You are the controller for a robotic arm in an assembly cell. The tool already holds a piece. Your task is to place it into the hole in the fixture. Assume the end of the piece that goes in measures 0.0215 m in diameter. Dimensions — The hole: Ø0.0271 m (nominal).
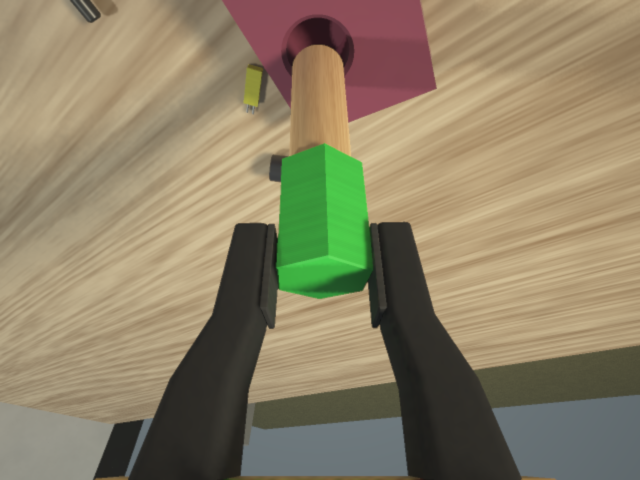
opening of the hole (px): (317, 54)
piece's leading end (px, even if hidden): (317, 67)
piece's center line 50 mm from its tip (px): (320, 153)
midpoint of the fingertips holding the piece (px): (322, 237)
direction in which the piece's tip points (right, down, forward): [-0.02, -0.86, 0.50]
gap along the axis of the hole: 0.0045 m
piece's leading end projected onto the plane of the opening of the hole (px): (317, 61)
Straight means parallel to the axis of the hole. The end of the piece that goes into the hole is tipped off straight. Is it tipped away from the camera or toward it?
toward
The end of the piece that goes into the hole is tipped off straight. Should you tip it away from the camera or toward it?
away
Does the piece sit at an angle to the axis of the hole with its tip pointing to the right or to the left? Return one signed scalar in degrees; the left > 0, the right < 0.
1
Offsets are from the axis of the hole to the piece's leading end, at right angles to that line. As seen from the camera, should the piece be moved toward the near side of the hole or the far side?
near
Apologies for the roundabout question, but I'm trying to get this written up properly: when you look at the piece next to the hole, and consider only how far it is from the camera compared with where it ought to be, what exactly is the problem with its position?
It's too far from the camera
